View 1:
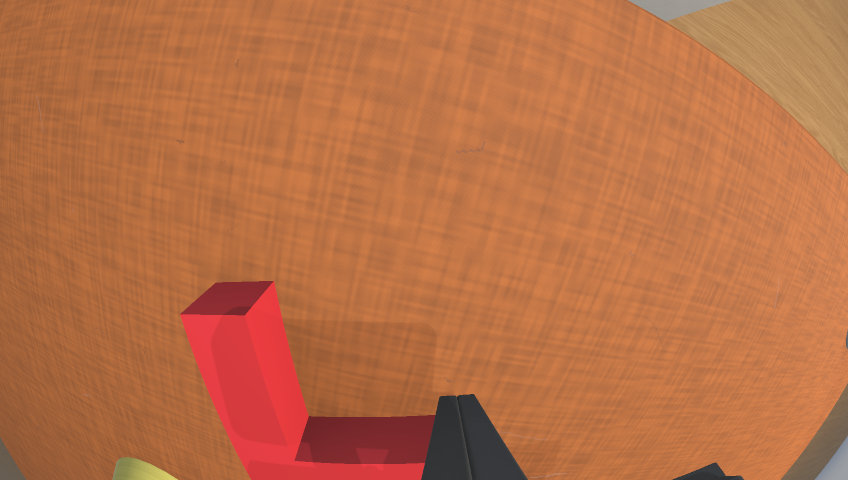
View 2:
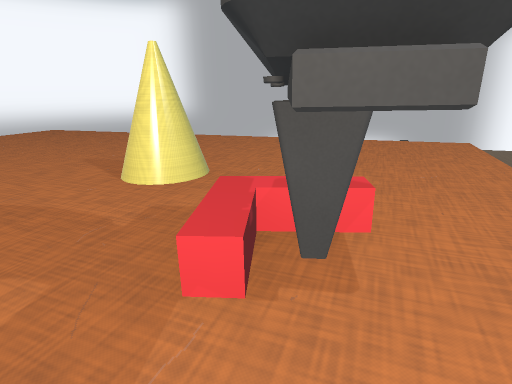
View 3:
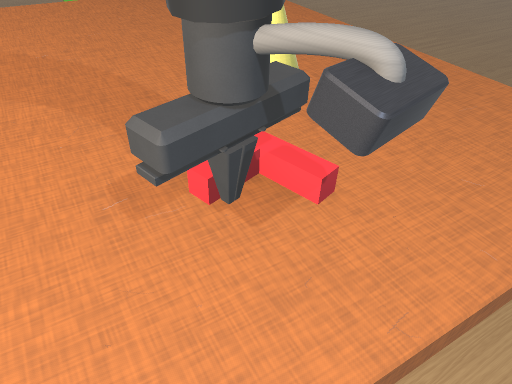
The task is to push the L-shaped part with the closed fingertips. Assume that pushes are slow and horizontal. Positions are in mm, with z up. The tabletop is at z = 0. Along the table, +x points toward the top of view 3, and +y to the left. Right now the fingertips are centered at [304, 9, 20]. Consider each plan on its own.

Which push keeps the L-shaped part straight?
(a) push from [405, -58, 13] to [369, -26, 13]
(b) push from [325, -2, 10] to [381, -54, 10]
(a)
